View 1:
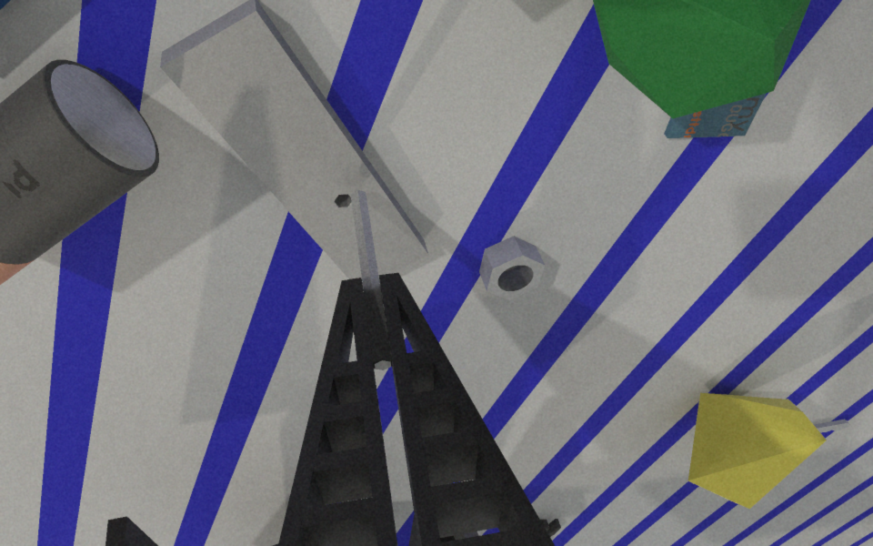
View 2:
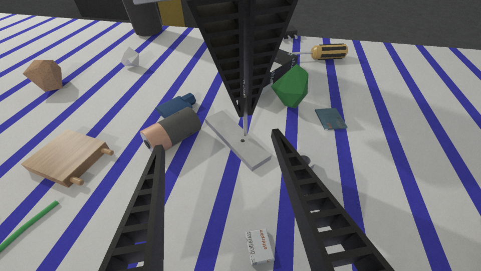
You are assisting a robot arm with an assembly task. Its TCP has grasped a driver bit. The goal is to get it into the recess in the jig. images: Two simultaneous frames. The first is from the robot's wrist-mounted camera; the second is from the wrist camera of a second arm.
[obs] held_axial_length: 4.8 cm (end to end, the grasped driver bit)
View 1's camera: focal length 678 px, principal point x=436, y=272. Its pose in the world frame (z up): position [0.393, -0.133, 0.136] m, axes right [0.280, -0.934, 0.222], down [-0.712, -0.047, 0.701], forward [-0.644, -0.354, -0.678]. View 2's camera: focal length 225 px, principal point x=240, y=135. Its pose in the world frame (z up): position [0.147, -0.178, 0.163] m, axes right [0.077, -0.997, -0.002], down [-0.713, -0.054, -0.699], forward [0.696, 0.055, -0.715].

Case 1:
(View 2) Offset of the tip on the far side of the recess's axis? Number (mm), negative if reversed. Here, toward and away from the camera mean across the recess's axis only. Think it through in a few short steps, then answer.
View 2: tip at x=245, y=134, recess at x=242, y=140
View 1: tip at x=358, y=195, recess at x=343, y=201
Let g be the gap along the axis, d the offset away from view 2's camera, and s the offset to the right in view 2
s ≈ 2.5 mm
In view 2 it looks 5.5 mm out along the axis: 0.68 g + 0.73 d - 0.01 s = 5.5
In view 1 it looks -0.7 mm out along the axis: 0.64 g - 0.74 d + 0.22 s = -0.7
Solving: g = 3.3 mm, d = 4.5 mm
Answer: 4.5

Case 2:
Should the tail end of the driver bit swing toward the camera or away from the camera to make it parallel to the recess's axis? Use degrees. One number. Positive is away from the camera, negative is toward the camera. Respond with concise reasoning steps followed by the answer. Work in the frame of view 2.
If it were straight, the driver bit would be seen about 44° from end-on
It's seen about 39° from end-on
Its tail end leans 44 - 39 = 5° toward the camera, so its tip points away from the camera
Answer: 5

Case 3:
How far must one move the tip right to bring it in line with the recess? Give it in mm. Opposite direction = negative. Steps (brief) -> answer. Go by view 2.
Tip at x=245, y=134, recess at x=242, y=140
Gap along the axis ≈ 3.2 mm
Pushed straight in, it lands at x=245, y=137
Its miss has a component of 2.6 px right
Scale that way ≈ 1.05 px/mm
Offset = 2.6 / 1.05 = 2.5 mm
Answer: -2.5

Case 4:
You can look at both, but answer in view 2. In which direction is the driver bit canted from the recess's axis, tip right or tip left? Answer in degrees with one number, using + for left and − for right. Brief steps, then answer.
Tip at x=245, y=134
30 mm back along its center line: x=244, y=112
If it were straight, that would be at x=246, y=110
The difference has a component of 1.1 px left
At about 1.17 px/mm, that's 1.1 / 1.17 = 0.9 mm
Its tail end leans asin(0.9 / 30) = 2° that way, so its tip points right
Answer: -2

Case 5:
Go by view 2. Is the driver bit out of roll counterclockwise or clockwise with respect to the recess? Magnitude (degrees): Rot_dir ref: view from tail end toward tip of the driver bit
Clockwise, 24 degrees

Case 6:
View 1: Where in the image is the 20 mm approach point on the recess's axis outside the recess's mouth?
x=355, y=257

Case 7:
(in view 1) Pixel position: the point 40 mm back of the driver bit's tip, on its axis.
x=378, y=333

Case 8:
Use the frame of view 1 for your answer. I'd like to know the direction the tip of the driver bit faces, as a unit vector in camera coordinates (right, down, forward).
[-0.17, -0.76, 0.63]

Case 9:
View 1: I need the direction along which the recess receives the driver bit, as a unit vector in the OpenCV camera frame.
[-0.22, -0.70, 0.68]

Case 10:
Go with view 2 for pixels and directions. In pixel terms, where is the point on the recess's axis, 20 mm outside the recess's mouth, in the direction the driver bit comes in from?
x=242, y=125

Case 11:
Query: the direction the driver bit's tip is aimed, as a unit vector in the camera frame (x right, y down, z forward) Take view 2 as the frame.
[0.03, 0.63, 0.77]

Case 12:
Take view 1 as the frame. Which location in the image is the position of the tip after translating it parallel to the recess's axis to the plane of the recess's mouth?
x=356, y=187

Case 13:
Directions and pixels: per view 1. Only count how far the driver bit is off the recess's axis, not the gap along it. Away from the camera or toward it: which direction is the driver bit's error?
Toward the camera.

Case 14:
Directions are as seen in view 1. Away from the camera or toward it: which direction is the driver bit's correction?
Away from the camera.
